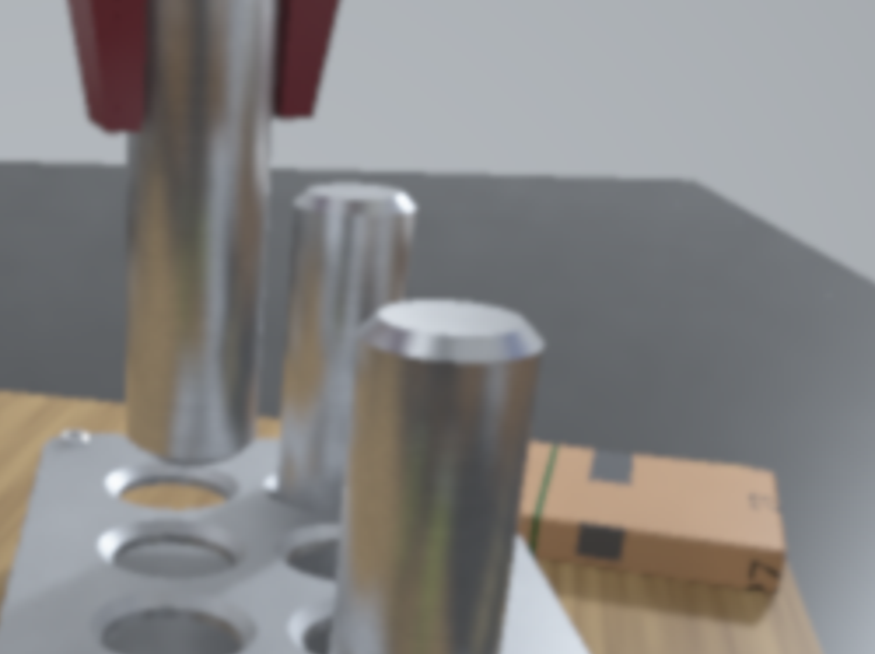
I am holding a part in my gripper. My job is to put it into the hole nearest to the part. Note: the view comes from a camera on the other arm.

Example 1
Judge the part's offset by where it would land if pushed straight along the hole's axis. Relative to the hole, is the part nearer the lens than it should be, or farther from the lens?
Nearer
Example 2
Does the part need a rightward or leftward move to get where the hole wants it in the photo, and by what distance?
Leftward, 2 mm
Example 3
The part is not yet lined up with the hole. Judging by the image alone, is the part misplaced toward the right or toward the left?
Toward the right
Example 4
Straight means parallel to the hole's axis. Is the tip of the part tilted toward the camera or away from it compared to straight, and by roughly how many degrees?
Away from the camera, 6°
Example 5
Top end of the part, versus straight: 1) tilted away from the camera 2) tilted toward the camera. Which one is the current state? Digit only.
2
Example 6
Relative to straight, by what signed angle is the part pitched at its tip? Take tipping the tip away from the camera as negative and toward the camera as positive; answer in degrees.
-6°
